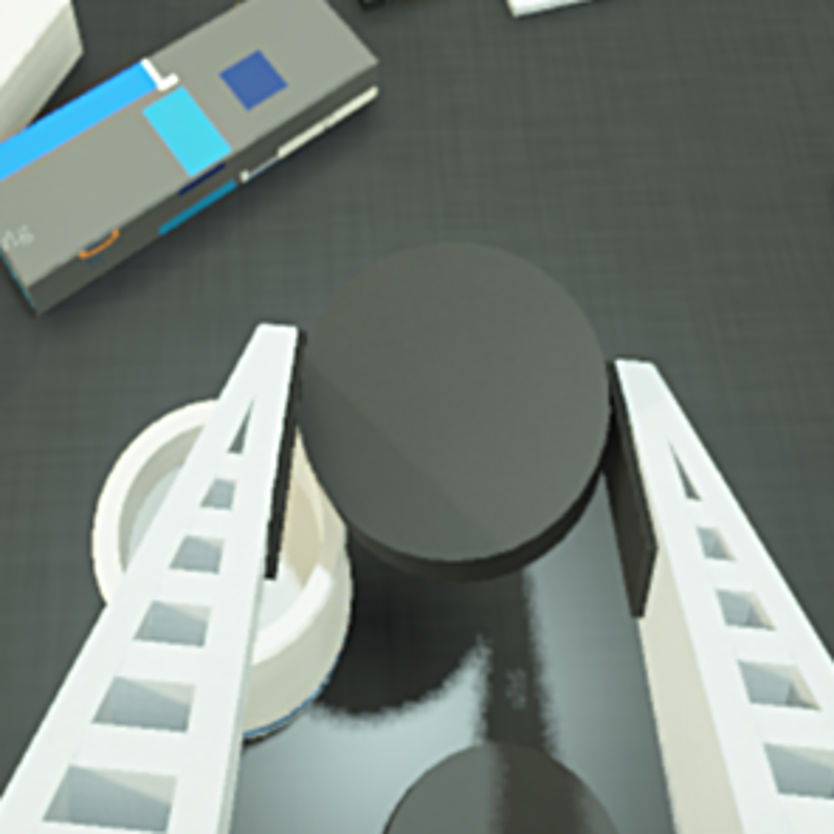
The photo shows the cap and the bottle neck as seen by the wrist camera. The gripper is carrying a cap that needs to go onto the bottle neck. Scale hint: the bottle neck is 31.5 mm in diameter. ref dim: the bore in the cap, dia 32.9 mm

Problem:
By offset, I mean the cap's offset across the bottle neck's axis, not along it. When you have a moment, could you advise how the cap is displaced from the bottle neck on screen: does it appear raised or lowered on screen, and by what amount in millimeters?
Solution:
Raised, 10.3 mm
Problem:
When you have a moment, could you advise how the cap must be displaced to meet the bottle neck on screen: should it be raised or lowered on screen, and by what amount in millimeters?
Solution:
Lowered, 10.3 mm
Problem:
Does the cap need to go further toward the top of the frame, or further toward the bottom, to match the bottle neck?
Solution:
Further toward the bottom
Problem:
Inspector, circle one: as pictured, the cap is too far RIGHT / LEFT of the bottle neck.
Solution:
Right
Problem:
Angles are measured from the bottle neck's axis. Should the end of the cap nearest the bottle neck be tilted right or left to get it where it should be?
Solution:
left
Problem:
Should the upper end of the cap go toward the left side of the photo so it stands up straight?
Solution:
No
